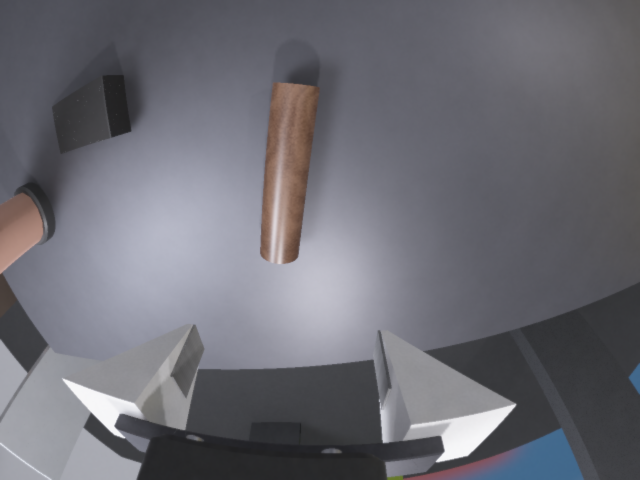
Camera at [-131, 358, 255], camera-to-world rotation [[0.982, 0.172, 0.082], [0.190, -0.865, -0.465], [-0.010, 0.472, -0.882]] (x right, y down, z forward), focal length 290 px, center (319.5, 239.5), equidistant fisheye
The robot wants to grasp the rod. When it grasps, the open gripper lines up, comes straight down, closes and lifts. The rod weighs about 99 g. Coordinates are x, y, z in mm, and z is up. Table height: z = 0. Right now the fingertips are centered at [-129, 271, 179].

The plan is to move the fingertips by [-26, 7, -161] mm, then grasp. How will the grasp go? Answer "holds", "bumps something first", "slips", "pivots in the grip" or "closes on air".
holds

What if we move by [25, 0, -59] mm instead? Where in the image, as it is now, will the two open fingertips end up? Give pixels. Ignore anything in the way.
[276, 268] and [400, 269]

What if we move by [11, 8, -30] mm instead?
[241, 284] and [393, 286]
